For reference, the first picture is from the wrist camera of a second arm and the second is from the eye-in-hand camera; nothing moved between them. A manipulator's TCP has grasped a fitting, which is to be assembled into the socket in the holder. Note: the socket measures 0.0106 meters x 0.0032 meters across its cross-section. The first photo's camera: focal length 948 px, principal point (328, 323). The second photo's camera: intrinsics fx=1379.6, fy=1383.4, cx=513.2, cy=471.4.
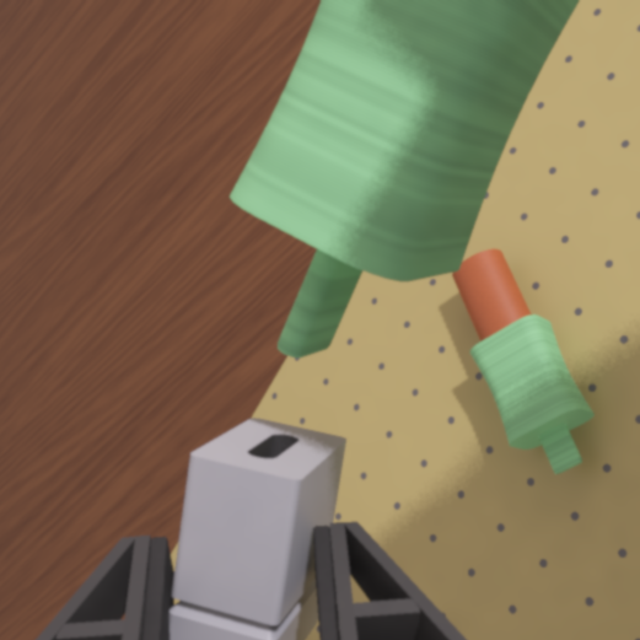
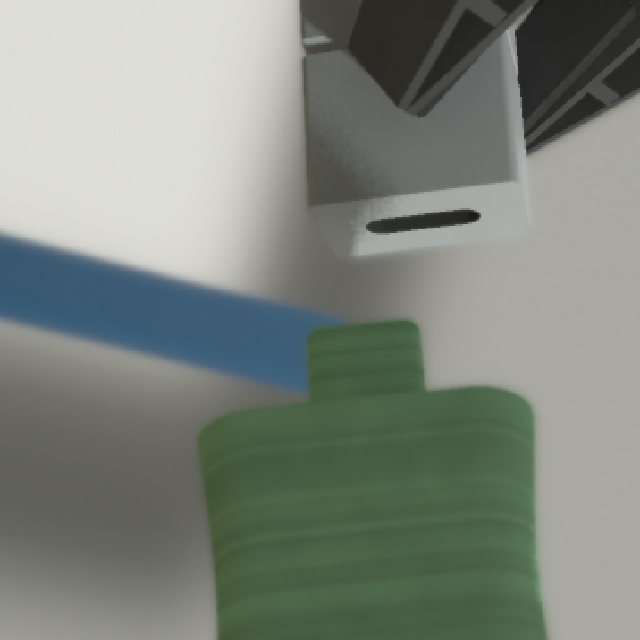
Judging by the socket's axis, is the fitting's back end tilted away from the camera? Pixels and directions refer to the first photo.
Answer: no

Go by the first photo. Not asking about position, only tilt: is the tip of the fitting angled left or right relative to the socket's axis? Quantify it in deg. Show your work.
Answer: Tip at (303, 347)
30 mm back along its center line: (413, 91)
If it were straight, that would be at (345, 73)
The difference has a component of 68.6 px right
At about 9.57 px/mm, that's 68.6 / 9.57 = 7.2 mm
Its back end leans asin(7.2 / 30) = 14° that way, so its tip points left
Answer: left, 14°

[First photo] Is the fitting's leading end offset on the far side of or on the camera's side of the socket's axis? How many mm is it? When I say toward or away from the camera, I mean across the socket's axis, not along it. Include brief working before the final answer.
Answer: The first photo: tip at (303, 347), socket at (274, 445)
The second photo: tip at (363, 332), socket at (423, 221)
Let g be the gap along the axis, d the offset away from the first photo's camera, and s the offset to the right in the first photo
s ≈ 1.5 mm
In the first photo it looks 11.2 mm out along the axis: 0.96 g + 0.28 d = 11.2
In the second photo it looks -6.0 mm across the axis (right is positive): -0.91 d - 0.42 s = -6.0
Solving: g = 9.9 mm, d = 5.9 mm
Answer: far side, 5.9 mm

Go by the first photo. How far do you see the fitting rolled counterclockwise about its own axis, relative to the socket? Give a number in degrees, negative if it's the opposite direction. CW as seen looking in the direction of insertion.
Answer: -8
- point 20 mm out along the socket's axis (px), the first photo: (302, 260)
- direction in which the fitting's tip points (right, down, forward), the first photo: [-0.38, 0.88, 0.28]
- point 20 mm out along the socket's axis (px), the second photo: (437, 432)
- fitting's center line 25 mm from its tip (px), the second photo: (381, 581)
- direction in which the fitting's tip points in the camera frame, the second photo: [-0.11, -0.85, 0.51]
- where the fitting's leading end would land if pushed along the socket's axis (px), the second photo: (358, 230)
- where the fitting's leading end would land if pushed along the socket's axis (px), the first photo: (290, 433)
